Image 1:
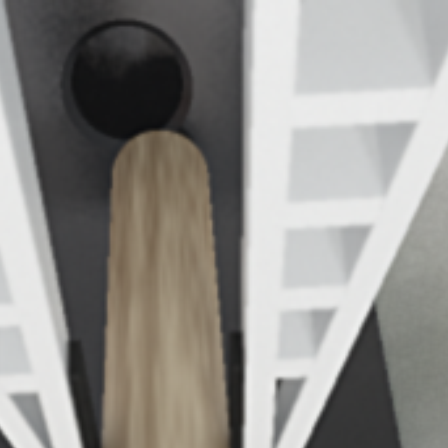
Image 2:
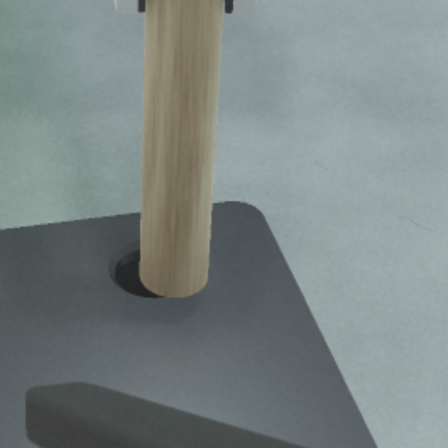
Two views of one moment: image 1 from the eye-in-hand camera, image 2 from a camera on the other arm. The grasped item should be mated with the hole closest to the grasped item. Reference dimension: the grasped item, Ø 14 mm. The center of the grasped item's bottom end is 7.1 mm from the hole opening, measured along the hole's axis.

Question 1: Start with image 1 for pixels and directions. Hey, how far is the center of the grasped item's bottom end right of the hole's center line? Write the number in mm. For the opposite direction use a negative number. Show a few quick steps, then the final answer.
Tip at (160, 177), hole at (127, 88)
Gap along the axis ≈ 7.1 mm
Pushed straight in, it lands at (159, 156)
Its miss has a component of 32.6 px right
Scale that way ≈ 6.77 px/mm
Offset = 32.6 / 6.77 = 4.8 mm
So: +4.8

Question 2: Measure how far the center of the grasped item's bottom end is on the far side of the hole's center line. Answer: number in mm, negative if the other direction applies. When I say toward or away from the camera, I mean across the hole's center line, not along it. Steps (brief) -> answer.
Image 1: tip at (160, 177), hole at (127, 88)
Image 2: tip at (173, 274), hole at (152, 267)
Let g be the gap along the axis, d the offset away from image 1's camera, and s the offset to the right in image 1
s ≈ 4.8 mm
In image 1 it looks 11.7 mm out along the axis: 0.37 g + 0.93 d - 0.03 s = 11.7
In image 2 it looks -1.3 mm out along the axis: 0.76 g - 0.65 d - 0.03 s = -1.3
Solving: g = 7.0 mm, d = 10.0 mm
So: +10.0

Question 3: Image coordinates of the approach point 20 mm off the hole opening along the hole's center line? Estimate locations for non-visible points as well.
(125, 150)

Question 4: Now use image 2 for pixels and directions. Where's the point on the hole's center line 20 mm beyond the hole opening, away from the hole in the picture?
(154, 194)

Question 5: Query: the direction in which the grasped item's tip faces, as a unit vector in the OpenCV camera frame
[0.02, 0.83, 0.56]

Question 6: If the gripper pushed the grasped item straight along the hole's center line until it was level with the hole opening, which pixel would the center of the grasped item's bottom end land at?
(172, 300)

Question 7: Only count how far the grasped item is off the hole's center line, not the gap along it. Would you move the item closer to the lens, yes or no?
No

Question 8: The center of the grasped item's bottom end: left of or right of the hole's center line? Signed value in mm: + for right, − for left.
+4.5

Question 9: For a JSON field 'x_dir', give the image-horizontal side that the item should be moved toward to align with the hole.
left
